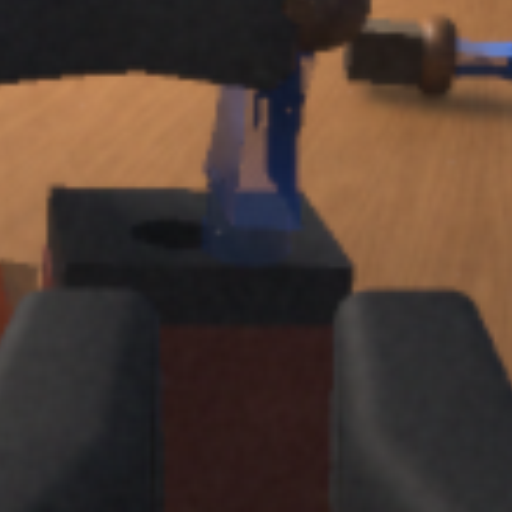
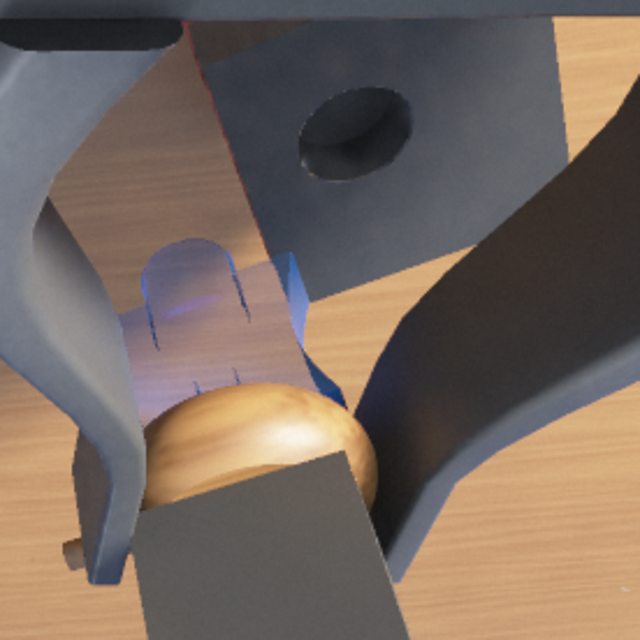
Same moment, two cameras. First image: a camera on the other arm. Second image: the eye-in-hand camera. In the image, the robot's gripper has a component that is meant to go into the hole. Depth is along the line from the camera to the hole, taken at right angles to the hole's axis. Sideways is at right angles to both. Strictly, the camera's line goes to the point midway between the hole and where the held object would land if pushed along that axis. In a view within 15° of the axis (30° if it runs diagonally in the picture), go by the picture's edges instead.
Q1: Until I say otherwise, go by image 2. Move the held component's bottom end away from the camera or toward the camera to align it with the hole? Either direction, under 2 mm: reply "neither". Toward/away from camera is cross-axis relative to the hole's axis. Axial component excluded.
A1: Toward
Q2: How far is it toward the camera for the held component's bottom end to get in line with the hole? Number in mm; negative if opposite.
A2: 5.8
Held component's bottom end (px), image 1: (245, 252)
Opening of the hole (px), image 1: (175, 233)
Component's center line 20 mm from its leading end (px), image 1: (257, 103)
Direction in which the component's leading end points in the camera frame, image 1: [-0.08, 0.95, 0.31]
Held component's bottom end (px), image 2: (186, 272)
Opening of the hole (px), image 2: (354, 136)
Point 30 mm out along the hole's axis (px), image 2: (435, 313)
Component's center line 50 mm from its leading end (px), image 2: (277, 619)
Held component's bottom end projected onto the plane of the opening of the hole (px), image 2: (179, 244)
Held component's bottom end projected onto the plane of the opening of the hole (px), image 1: (242, 290)
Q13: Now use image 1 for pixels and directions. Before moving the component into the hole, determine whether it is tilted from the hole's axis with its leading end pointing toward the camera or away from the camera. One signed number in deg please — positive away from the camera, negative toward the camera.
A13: 0
